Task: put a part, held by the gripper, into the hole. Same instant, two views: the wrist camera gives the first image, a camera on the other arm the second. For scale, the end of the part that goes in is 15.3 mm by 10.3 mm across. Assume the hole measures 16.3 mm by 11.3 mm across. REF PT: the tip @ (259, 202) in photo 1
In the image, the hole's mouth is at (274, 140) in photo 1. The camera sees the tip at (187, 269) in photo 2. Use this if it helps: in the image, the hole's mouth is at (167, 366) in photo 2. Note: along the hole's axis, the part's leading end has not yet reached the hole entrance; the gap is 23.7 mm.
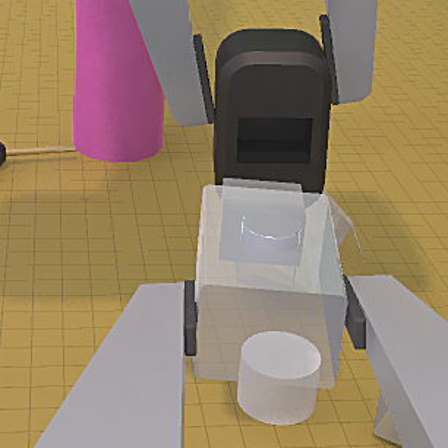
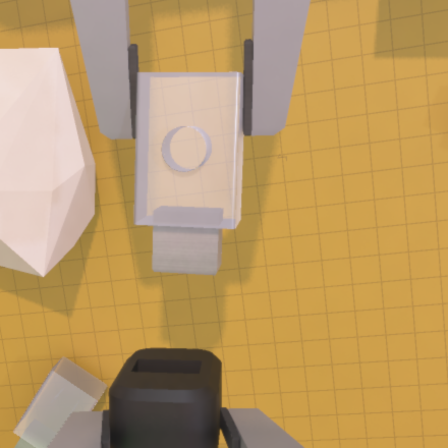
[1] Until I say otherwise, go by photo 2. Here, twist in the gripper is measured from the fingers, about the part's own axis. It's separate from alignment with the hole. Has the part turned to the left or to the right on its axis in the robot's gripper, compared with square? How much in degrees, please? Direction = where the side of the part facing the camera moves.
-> left, 7°
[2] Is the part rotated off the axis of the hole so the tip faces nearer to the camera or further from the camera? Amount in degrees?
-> further, 3°
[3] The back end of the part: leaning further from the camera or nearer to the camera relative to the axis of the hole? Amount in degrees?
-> nearer, 3°
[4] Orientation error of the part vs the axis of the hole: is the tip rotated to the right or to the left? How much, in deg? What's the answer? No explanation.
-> left, 2°
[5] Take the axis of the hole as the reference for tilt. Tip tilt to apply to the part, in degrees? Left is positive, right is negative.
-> -2°
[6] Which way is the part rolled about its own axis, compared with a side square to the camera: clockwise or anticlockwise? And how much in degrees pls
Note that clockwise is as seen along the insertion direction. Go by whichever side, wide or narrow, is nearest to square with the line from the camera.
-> clockwise, 8°
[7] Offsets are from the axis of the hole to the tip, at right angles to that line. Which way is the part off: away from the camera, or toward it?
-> away
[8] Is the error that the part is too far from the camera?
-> Yes
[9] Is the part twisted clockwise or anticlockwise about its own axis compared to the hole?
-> clockwise
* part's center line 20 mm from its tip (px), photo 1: (263, 254)
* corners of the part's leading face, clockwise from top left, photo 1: (225, 177), (298, 183), (293, 227), (221, 221)
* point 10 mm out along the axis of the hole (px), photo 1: (278, 162)
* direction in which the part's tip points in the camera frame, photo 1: [0.03, -0.33, 0.94]
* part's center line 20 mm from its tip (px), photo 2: (189, 186)
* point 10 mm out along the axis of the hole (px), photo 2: (166, 326)
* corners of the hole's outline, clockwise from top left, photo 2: (137, 358), (202, 360), (199, 373), (130, 371)
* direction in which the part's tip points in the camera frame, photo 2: [-0.01, 0.98, 0.19]
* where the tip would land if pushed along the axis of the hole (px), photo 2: (187, 364)
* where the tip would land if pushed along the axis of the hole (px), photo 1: (252, 147)
